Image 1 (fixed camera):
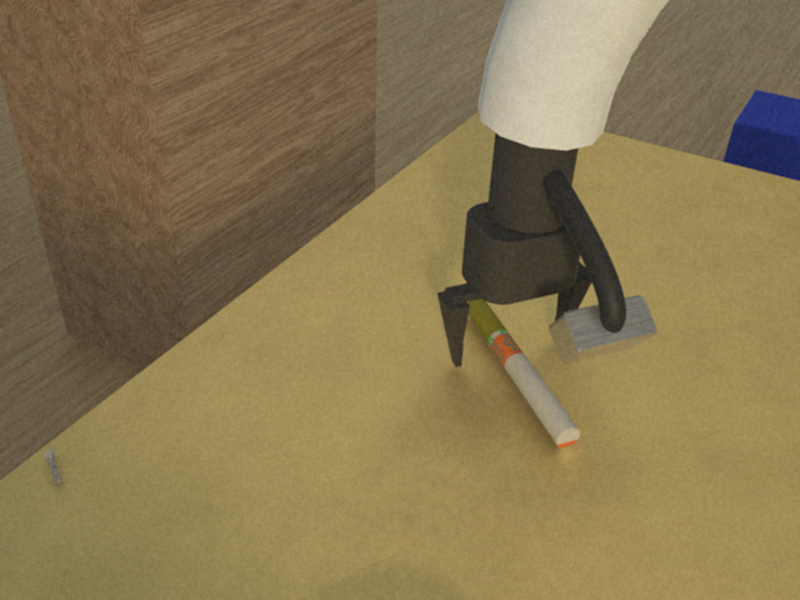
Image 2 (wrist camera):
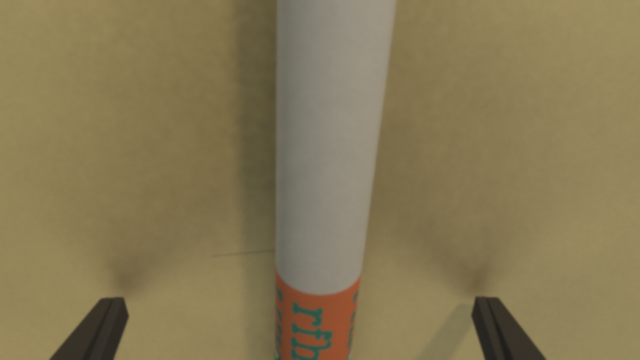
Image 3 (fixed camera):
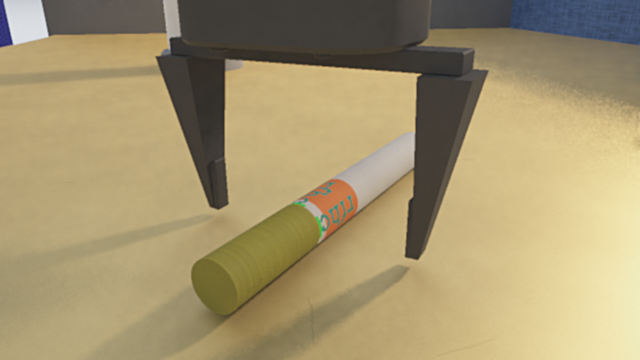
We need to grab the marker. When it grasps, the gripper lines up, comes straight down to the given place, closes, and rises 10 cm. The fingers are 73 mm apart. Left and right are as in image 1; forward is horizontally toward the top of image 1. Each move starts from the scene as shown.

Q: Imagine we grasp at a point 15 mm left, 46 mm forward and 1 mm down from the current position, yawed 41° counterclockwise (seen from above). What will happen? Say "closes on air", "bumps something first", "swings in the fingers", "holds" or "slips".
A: slips

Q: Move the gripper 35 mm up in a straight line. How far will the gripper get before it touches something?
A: All the way

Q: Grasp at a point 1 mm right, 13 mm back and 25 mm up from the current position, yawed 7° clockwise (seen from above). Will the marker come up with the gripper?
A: No.

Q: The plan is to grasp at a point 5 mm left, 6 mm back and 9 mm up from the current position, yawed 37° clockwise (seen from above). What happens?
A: It slips out of the fingers as they lift.

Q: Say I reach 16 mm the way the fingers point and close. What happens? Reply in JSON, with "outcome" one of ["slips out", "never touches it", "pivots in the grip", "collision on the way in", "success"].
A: {"outcome": "collision on the way in"}

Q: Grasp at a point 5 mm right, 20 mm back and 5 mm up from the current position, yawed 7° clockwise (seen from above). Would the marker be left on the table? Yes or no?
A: No

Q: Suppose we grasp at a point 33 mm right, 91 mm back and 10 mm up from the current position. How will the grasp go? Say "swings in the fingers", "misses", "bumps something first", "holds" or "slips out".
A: misses

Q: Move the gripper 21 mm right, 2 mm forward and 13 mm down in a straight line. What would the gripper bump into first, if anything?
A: The table

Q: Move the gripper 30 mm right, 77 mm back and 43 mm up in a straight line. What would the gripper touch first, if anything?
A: Nothing
